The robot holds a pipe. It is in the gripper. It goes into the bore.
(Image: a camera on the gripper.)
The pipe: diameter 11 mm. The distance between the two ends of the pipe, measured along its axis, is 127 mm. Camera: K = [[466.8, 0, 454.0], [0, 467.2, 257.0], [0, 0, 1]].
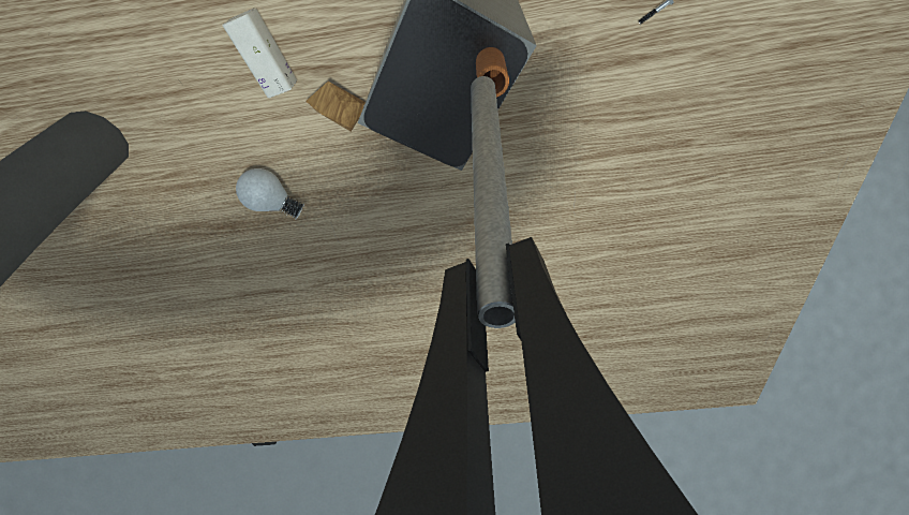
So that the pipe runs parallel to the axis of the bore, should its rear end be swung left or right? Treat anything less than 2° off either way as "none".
none

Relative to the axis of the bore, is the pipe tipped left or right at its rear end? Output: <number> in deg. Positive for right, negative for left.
-1

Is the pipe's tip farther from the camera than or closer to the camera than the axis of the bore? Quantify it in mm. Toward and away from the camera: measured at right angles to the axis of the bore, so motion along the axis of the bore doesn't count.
2.0 mm closer

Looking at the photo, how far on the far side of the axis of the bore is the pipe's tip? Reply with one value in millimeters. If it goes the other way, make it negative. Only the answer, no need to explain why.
-2.0

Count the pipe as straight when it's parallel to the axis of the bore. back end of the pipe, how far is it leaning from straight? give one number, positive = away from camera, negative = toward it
+4°

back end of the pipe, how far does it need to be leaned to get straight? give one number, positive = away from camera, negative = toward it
-4°

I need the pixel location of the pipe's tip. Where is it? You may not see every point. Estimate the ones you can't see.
(482, 88)

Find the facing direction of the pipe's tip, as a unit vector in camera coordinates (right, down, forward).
[0.01, -0.71, 0.70]

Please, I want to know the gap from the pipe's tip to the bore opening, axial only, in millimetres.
10.0

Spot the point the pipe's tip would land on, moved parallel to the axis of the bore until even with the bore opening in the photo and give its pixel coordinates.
(482, 80)

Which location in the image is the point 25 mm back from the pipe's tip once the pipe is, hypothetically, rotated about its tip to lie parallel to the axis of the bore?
(485, 111)
